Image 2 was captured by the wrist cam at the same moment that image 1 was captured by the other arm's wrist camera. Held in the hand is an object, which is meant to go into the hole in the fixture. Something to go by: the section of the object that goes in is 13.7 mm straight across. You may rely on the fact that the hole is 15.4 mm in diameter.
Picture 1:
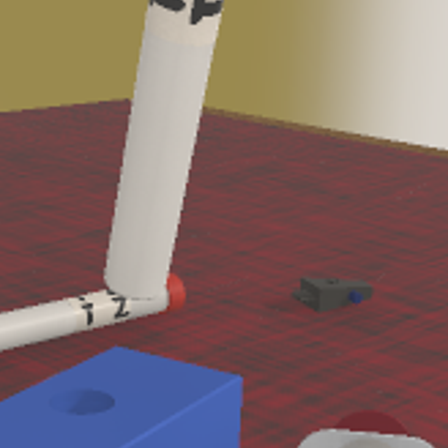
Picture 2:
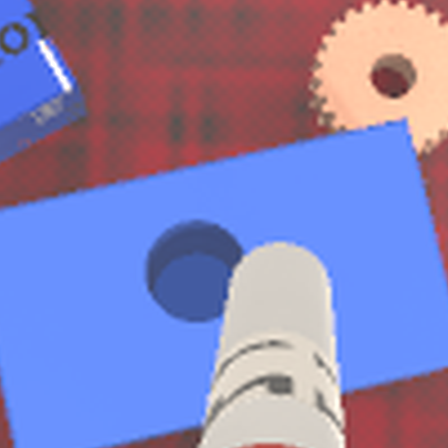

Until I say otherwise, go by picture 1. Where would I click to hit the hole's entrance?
[81, 401]
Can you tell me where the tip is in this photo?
[134, 285]
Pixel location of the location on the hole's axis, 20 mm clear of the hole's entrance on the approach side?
[80, 317]
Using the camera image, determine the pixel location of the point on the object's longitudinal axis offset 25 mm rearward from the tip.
[153, 181]
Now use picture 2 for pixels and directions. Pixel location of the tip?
[280, 291]
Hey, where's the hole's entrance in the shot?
[196, 271]
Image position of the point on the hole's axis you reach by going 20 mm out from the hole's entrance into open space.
[196, 258]
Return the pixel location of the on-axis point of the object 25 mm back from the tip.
[278, 330]
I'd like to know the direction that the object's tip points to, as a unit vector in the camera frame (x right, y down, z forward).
[-0.01, -0.14, 0.99]
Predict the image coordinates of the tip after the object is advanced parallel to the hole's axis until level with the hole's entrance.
[273, 305]
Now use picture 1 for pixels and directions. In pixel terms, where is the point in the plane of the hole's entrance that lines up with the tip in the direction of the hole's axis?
[133, 395]
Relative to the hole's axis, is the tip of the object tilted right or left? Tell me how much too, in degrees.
8 degrees left
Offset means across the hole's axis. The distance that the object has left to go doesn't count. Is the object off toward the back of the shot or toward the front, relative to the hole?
Toward the back
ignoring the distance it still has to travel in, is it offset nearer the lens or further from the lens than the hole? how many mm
further from the lens, 4 mm
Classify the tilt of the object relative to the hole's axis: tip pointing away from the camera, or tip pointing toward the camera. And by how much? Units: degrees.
14 degrees away
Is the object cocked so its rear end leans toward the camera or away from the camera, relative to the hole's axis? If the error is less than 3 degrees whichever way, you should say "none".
Toward
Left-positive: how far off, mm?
-12 mm
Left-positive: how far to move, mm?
12 mm
